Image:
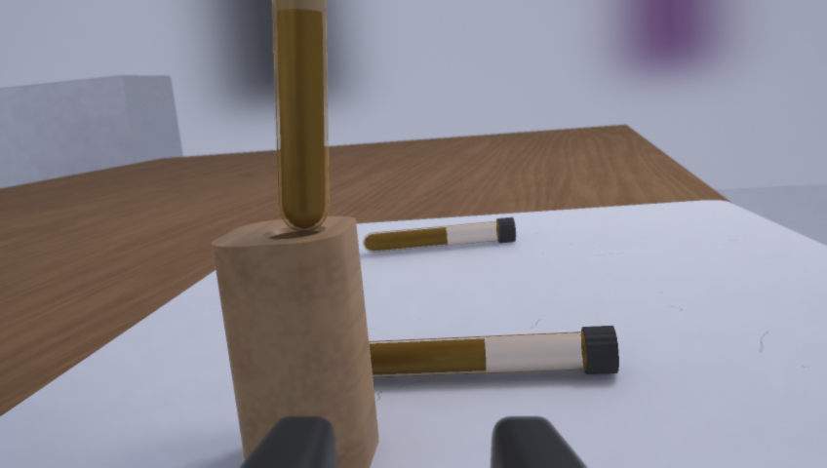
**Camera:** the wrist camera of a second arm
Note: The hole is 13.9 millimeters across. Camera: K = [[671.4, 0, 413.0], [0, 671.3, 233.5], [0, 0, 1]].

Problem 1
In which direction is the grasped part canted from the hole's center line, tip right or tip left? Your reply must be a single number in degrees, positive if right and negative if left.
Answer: -6
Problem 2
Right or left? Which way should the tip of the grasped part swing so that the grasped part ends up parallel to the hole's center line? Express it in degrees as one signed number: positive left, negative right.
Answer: -6
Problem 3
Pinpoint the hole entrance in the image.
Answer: (294, 232)
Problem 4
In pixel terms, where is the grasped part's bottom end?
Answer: (304, 230)
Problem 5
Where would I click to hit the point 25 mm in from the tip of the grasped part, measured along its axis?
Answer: (302, 130)
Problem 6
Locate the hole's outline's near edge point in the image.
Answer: (294, 237)
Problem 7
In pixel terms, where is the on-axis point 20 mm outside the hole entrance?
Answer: (284, 153)
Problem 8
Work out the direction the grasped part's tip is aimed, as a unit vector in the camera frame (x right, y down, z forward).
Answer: [-0.01, 0.98, 0.18]
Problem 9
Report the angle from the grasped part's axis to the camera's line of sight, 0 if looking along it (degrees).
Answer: 80
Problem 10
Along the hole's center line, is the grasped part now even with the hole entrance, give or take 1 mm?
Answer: yes
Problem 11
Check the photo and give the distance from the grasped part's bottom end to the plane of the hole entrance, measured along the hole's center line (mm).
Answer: 0.4
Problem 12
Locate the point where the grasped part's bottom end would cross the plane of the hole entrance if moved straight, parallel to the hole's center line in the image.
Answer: (304, 232)
